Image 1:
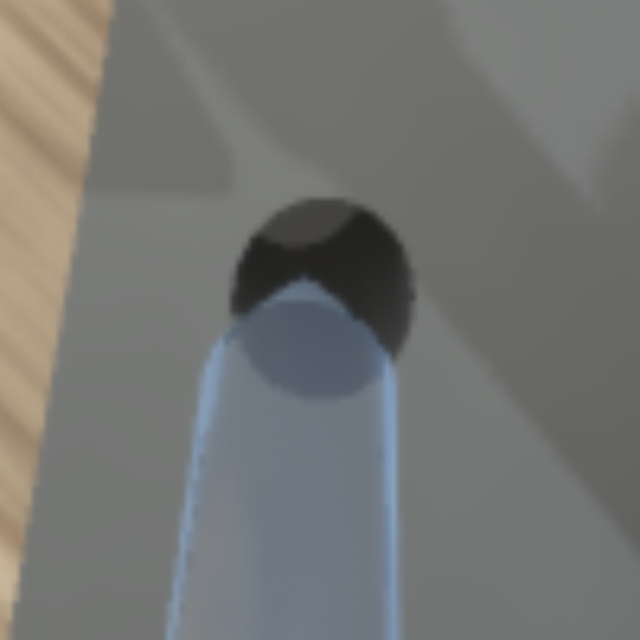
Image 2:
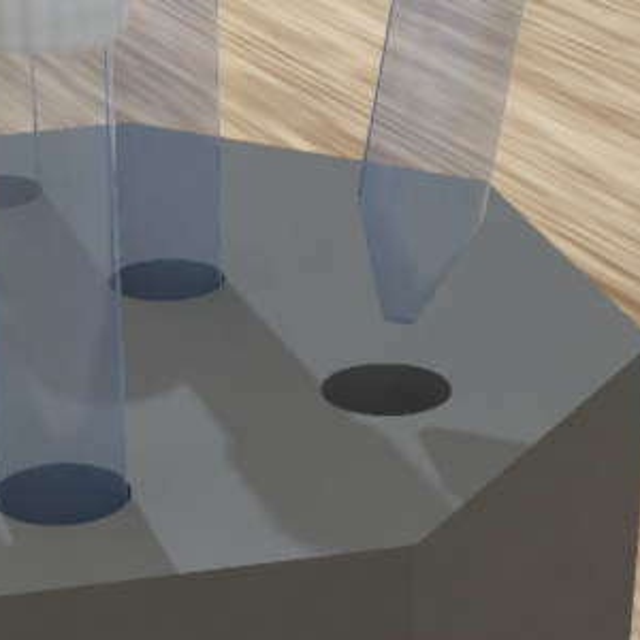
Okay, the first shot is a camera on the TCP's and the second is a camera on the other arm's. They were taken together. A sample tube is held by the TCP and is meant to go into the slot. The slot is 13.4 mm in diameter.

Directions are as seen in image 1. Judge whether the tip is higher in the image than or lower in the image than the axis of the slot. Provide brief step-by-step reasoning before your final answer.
Tip at (304,302), slot at (323,297)
Gap along the axis ≈ 8.5 mm
Pushed straight in, it lands at (298,271)
Its miss has a component of 26.8 px toward the top of the picture
Scale that way ≈ 15.13 px/mm
Offset = 26.8 / 15.13 = 1.8 mm
So: Higher
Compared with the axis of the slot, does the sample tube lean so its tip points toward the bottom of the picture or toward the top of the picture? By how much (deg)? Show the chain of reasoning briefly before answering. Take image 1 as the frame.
Tip at (304,302)
30 mm back along its center line: (286,593)
If it were straight, that would be at (328,444)
The difference has a component of 155.0 px toward the bottom of the picture
At about 20.19 px/mm, that's 155.0 / 20.19 = 7.7 mm
Its back end leans asin(7.7 / 30) = 15° that way, so its tip points toward the top of the picture
So: 15° up
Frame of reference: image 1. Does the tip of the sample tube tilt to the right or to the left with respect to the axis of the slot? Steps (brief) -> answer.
Tip at (304,302)
30 mm back along its center line: (286,593)
If it were straight, that would be at (328,444)
The difference has a component of 40.0 px to the left
At about 17.85 px/mm, that's 40.0 / 17.85 = 2.2 mm
Its back end leans asin(2.2 / 30) = 4° that way, so its tip points to the right
So: Right
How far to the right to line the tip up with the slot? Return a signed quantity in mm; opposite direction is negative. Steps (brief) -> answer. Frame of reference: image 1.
Tip at (304,302), slot at (323,297)
Gap along the axis ≈ 8.5 mm
Pushed straight in, it lands at (298,271)
Its miss has a component of 24.7 px to the left
Scale that way ≈ 13.7 px/mm
Offset = 24.7 / 13.7 = 1.8 mm
So: +1.8
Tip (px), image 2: (398,320)
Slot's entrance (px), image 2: (386,389)
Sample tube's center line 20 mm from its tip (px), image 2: (435,119)
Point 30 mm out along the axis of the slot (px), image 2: (392,104)
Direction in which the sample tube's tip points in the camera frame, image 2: [-0.14, 0.95, 0.29]
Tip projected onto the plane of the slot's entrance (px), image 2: (396,398)
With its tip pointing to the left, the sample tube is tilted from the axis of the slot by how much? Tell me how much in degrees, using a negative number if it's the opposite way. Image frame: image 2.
+9
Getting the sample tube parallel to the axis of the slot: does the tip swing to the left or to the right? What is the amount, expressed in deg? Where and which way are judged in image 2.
9° right
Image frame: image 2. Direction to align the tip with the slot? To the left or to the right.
Left
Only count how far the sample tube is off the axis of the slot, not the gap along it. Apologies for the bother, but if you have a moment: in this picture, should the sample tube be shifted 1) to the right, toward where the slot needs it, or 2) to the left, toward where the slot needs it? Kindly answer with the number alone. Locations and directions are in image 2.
2
